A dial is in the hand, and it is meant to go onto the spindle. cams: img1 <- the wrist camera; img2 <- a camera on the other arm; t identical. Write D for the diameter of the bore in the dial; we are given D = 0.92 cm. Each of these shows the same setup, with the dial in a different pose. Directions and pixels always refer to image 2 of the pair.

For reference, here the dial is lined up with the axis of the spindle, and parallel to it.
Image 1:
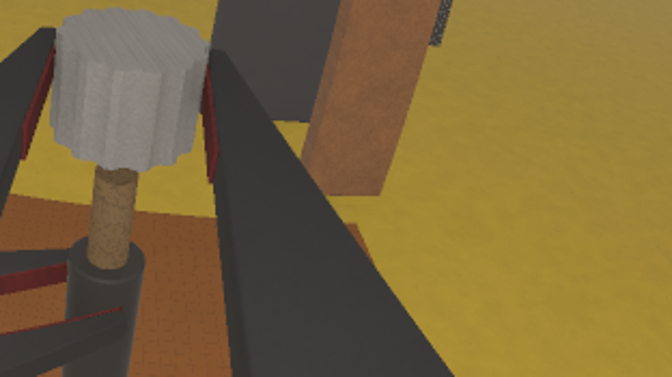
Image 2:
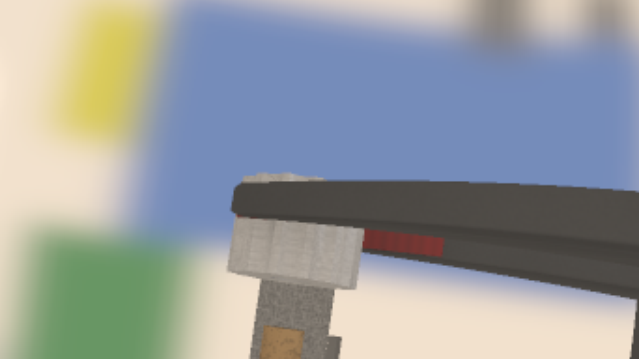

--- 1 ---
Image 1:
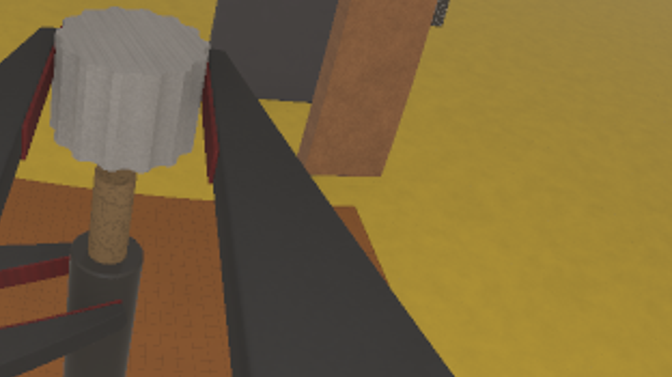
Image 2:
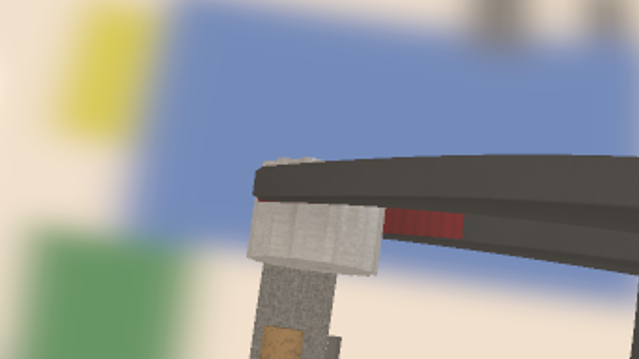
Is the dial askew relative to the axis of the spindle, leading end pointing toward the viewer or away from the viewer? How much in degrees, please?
0°
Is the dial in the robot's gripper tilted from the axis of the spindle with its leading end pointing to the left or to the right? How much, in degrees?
1° right
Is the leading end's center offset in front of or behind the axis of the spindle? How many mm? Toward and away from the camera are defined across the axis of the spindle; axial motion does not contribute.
1 mm in front
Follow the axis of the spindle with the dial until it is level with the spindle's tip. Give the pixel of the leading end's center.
x=302, y=330
